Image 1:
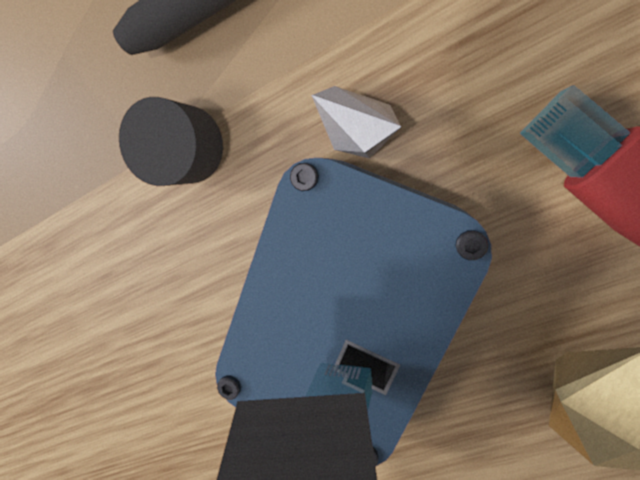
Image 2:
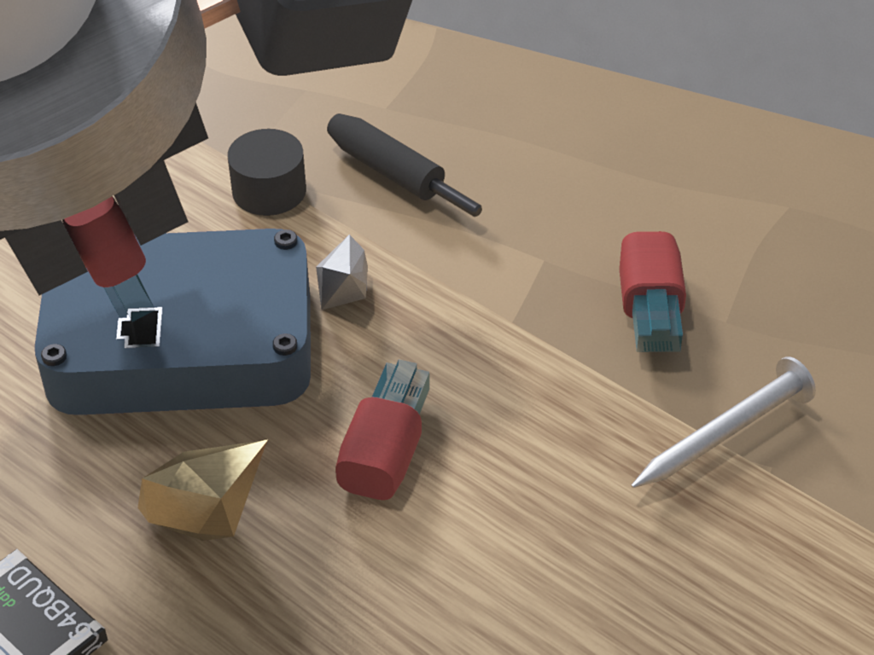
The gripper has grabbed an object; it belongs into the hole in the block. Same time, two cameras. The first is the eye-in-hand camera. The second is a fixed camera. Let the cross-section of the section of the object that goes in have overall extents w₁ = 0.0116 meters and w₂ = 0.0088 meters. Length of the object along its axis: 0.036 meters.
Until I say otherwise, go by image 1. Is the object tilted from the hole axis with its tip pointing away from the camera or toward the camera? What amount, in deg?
12° toward
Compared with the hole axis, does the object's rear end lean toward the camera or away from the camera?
Away
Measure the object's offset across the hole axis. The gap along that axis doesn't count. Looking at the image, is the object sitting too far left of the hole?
Yes
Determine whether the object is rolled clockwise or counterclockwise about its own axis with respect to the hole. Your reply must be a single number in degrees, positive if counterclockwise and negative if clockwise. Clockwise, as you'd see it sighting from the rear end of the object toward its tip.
25
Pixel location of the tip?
(346, 376)
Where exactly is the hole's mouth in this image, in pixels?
(365, 367)
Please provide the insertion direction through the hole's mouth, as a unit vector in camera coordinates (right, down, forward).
[0.23, -0.19, 0.96]
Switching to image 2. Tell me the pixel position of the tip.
(136, 303)
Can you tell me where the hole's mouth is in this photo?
(143, 327)
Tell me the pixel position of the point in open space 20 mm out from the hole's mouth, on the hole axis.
(132, 272)
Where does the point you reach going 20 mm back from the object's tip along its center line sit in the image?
(108, 249)
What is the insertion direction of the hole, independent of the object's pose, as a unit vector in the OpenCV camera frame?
[0.01, 0.69, 0.73]
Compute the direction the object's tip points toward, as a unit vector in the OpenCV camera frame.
[0.22, 0.67, 0.71]
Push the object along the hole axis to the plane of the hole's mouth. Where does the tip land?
(139, 317)
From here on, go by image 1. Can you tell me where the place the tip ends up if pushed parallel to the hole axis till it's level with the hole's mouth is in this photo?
(350, 365)
